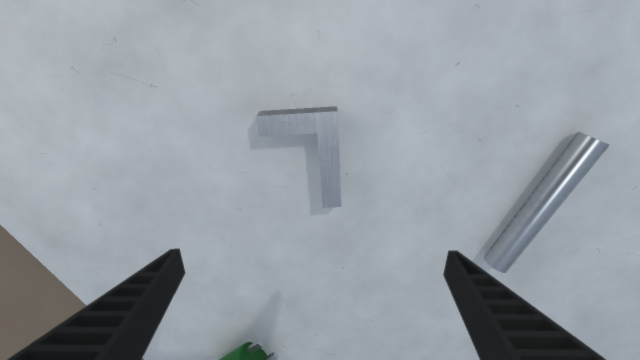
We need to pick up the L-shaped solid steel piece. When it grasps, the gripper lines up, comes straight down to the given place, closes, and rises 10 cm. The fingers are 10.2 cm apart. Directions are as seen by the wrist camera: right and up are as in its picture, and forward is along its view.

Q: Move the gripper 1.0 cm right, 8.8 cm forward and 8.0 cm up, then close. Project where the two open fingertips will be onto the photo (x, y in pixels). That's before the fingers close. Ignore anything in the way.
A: (253, 106) and (408, 107)

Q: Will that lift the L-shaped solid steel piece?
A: No

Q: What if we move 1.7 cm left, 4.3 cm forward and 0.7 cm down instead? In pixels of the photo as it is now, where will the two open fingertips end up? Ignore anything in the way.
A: (185, 253) and (381, 254)

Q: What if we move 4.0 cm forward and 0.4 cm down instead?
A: (216, 249) and (415, 250)

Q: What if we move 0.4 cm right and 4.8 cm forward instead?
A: (228, 238) and (418, 239)

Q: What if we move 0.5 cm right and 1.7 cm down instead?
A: (195, 305) and (458, 307)

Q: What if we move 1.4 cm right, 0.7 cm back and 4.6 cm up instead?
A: (212, 140) and (490, 141)

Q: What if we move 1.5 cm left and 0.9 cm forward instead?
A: (155, 255) and (400, 257)

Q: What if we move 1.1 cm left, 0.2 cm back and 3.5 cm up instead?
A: (153, 171) and (419, 172)
